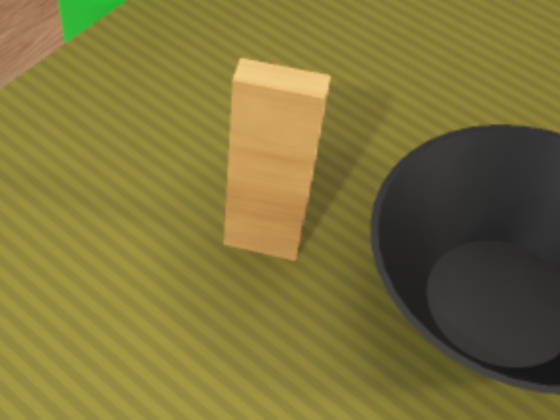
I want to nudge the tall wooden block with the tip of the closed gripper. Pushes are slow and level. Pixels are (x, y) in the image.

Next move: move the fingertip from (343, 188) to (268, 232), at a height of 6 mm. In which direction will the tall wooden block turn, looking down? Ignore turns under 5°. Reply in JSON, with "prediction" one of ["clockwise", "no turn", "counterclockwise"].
{"prediction": "clockwise"}
